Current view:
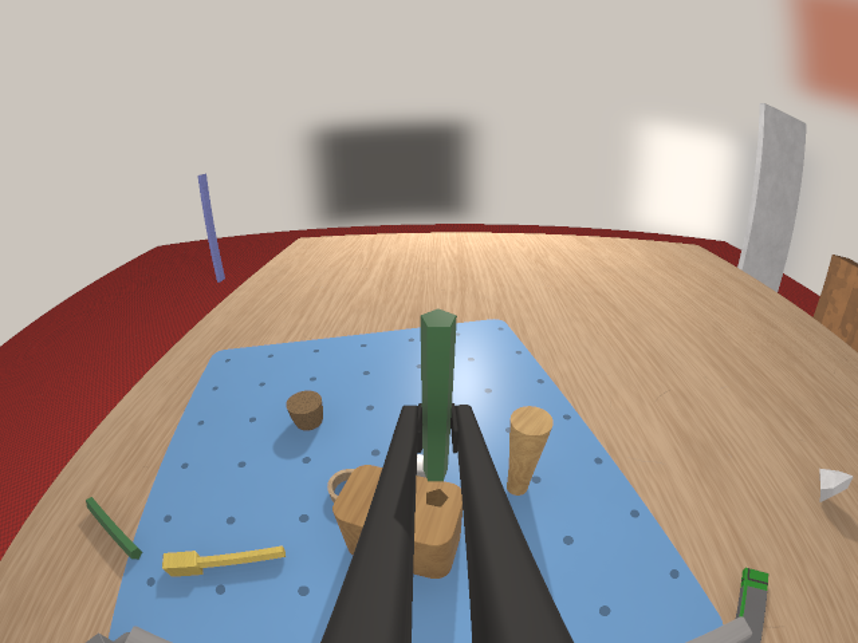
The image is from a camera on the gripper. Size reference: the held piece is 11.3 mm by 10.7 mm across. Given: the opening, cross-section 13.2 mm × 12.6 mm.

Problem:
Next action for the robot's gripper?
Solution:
Tilt the held piece's back end 6.0° to the far side, pivoting on its leading end. Turn it 16.2° clockwise, as seen from its back end. Shift the held piece 15 mm to the far side. Then guide it straight in.
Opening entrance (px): [436, 498]
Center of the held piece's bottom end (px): [435, 472]
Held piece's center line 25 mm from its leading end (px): [436, 439]
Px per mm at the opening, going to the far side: 1.4
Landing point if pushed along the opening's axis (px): [436, 519]
